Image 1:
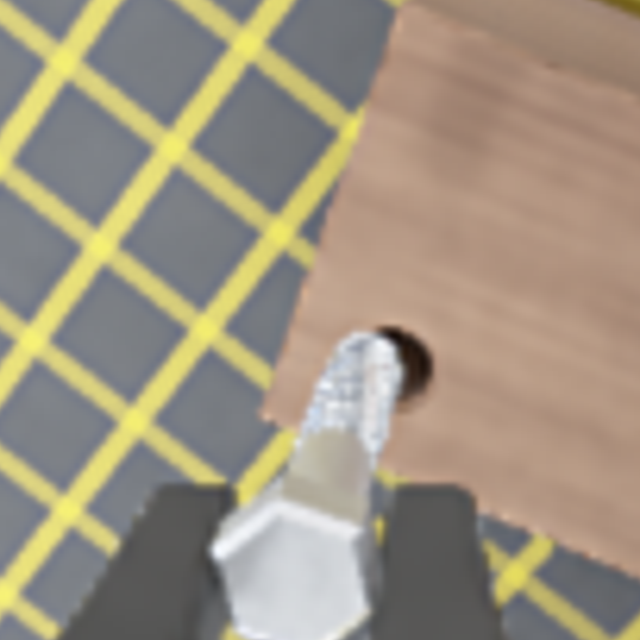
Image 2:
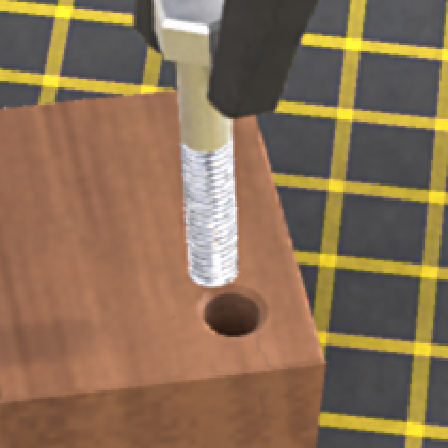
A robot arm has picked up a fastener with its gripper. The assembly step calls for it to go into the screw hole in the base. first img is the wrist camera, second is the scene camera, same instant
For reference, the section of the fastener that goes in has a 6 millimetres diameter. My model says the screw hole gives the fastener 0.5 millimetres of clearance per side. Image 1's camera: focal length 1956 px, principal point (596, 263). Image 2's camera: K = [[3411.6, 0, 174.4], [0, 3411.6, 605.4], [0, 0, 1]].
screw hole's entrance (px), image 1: (391, 367)
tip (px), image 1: (365, 368)
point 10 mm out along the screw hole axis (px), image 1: (359, 410)
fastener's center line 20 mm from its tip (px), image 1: (333, 463)
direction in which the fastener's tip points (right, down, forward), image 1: [0.00, -0.29, 0.96]
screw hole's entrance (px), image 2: (232, 310)
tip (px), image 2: (213, 271)
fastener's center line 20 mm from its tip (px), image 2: (206, 138)
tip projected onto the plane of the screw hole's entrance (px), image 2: (209, 319)
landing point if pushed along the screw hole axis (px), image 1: (392, 333)
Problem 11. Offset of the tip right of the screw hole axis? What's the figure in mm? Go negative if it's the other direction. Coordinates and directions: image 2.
-2.6
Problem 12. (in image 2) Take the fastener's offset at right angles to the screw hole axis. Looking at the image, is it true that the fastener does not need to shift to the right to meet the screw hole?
No
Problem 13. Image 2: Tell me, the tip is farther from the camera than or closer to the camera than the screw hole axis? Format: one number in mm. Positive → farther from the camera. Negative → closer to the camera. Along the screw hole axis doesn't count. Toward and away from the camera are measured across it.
-1.6
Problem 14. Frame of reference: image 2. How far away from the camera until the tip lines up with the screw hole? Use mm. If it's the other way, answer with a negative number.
1.6
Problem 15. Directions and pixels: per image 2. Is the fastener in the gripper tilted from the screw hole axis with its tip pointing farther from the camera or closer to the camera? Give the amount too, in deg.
7.2 degrees closer
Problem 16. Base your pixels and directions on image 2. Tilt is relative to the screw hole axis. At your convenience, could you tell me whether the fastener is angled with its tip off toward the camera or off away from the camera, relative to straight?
Toward
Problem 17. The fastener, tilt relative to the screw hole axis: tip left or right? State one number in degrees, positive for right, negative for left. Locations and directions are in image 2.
5.8
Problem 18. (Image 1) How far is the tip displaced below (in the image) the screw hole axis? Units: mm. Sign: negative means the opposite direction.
-3.1
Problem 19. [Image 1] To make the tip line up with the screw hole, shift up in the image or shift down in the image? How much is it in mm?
3.1 mm down
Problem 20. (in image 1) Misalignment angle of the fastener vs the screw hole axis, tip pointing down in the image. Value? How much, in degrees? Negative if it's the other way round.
0.6
